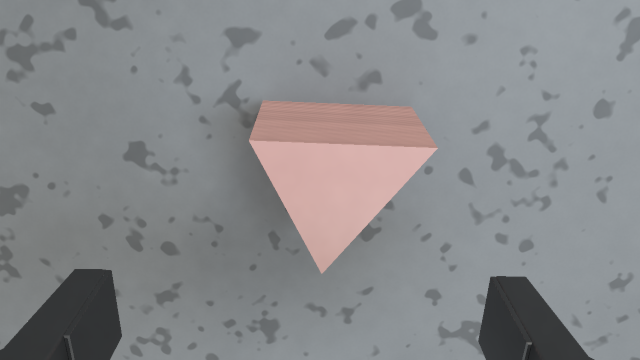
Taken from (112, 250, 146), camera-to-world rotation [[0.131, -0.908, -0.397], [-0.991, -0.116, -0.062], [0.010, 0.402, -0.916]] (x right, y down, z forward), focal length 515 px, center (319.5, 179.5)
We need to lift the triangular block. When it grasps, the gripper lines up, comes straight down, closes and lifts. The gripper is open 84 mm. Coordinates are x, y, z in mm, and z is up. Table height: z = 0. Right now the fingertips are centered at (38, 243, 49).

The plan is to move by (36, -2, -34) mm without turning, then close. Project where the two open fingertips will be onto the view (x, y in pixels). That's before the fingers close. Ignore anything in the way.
(166, 113) and (486, 120)

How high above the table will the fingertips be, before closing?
15 mm

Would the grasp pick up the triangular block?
Yes
